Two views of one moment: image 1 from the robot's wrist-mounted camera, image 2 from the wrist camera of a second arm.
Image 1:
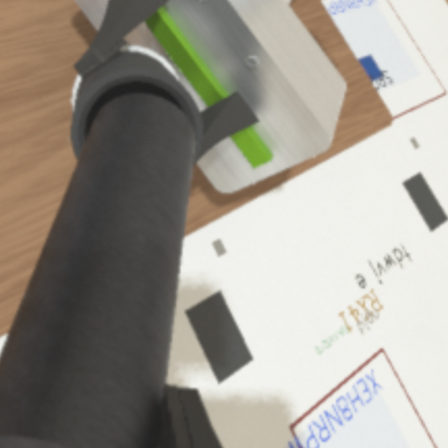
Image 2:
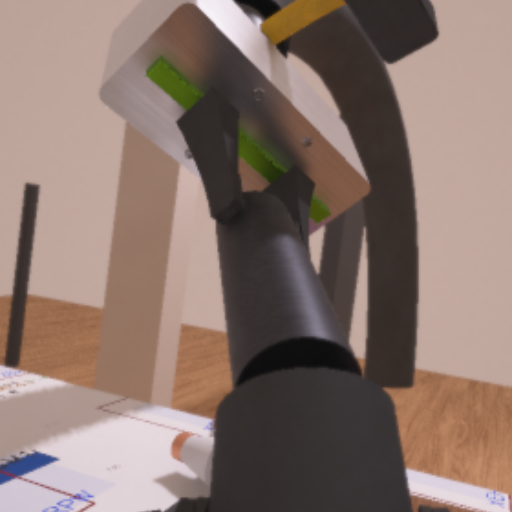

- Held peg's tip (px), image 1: (142, 139)
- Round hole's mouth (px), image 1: (136, 133)
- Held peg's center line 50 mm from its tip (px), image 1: (113, 252)
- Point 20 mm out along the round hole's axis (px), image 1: (141, 150)
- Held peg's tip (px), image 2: (299, 392)
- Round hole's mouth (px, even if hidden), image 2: (305, 417)
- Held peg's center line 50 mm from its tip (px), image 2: (272, 293)
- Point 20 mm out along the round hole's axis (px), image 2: (301, 345)
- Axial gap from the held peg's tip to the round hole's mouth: 5.9 mm
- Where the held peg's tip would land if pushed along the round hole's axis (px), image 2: (300, 415)
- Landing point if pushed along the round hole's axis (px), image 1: (141, 134)
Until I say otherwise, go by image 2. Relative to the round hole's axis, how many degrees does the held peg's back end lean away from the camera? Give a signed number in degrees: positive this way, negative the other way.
+20
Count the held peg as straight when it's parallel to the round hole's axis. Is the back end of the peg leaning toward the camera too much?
No
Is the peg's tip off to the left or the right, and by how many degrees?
The right, 9°
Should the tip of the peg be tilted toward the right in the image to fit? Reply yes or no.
no
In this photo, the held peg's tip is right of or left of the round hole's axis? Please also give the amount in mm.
Left, 1.0 mm
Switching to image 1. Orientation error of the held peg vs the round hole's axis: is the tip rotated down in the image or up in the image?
Up
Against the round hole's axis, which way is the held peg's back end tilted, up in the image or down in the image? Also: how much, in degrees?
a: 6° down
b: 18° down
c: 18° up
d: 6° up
b
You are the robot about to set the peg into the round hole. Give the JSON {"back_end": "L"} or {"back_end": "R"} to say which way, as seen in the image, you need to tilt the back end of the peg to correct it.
{"back_end": "R"}
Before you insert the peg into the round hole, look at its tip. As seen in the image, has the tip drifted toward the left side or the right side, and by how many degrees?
The right side, 11 degrees
